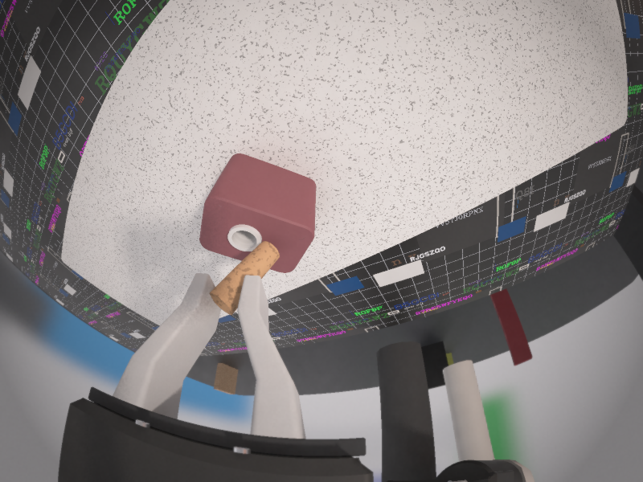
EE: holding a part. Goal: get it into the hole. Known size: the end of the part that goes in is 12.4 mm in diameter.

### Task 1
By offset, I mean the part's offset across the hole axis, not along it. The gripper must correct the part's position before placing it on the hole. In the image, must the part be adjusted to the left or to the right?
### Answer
To the left

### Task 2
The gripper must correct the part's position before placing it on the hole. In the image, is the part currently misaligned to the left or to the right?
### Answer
To the right

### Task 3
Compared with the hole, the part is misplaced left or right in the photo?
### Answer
Right

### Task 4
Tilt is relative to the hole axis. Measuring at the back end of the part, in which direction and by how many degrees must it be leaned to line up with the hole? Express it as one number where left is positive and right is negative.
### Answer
-27°

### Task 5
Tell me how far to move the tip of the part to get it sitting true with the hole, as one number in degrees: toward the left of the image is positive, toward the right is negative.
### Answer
27°
